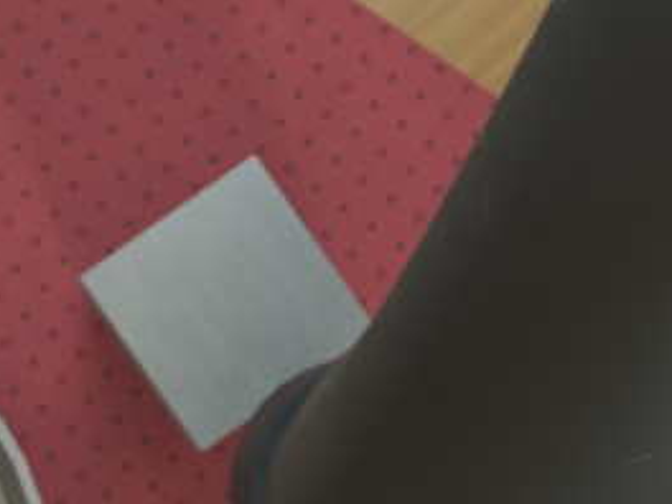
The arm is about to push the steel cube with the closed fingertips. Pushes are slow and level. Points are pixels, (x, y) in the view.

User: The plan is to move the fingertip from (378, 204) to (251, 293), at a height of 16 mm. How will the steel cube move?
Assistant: It slides along with almost no turn.
